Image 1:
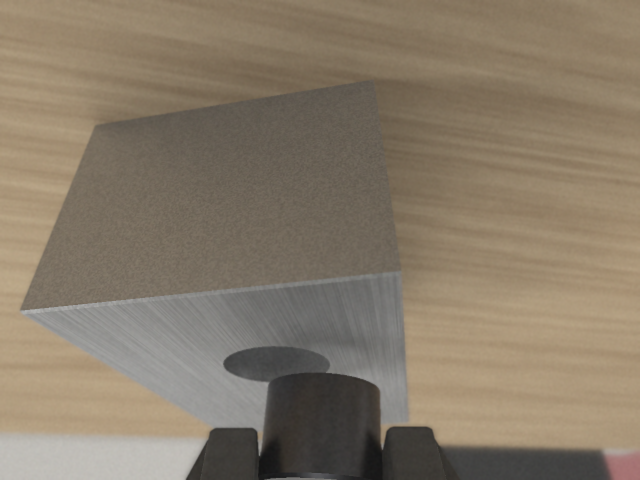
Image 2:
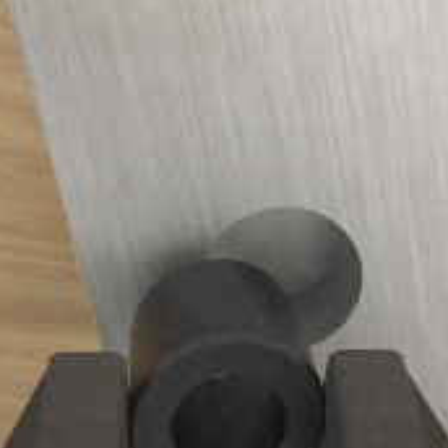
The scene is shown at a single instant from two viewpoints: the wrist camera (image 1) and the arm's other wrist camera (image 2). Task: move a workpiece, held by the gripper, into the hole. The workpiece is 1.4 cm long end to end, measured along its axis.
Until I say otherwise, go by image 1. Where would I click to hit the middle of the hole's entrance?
(277, 366)

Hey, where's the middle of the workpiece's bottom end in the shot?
(323, 390)

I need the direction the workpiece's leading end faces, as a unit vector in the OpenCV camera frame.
[0.05, -0.82, 0.57]

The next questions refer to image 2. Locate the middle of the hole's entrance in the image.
(282, 281)

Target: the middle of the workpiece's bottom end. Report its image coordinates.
(214, 335)

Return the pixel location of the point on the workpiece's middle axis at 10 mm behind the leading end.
(224, 395)

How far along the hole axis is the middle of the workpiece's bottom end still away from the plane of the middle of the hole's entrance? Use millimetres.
6 mm

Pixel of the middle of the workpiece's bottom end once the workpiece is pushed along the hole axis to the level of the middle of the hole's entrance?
(213, 307)

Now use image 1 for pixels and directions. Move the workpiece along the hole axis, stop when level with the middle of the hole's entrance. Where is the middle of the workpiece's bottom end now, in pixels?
(323, 359)

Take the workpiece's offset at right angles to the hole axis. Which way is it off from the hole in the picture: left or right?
Right

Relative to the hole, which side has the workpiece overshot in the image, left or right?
Right

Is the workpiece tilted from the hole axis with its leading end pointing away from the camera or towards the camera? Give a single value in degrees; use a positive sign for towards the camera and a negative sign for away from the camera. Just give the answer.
0

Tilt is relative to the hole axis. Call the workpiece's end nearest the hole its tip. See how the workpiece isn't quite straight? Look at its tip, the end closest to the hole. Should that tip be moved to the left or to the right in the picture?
Left

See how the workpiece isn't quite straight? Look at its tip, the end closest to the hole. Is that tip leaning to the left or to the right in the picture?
Right

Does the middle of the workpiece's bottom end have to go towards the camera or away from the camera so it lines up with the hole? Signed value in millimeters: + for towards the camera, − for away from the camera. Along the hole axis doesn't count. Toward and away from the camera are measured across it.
-4

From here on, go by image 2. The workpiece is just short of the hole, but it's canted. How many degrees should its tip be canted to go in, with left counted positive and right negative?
-4°

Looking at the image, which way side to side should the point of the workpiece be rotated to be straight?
Right
